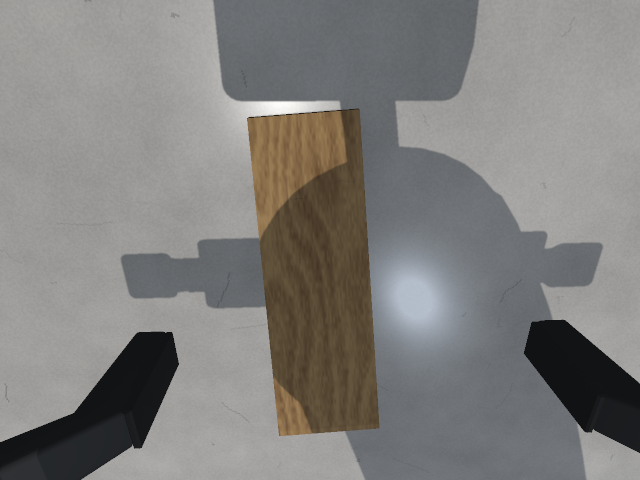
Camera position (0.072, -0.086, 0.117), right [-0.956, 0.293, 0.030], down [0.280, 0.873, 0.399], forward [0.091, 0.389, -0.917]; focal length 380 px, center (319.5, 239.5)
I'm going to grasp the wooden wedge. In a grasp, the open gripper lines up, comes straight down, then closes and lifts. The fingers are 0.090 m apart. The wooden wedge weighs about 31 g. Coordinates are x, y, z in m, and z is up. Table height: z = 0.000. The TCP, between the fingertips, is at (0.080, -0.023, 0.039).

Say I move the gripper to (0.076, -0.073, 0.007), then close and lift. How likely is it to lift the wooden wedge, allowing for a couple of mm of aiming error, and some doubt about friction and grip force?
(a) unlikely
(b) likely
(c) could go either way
a

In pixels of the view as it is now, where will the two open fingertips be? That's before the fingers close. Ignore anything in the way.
(145, 130) and (464, 124)

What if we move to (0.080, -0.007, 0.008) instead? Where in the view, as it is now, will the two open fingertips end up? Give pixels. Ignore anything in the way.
(225, 324) and (483, 316)

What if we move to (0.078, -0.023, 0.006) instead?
(212, 281) and (481, 274)
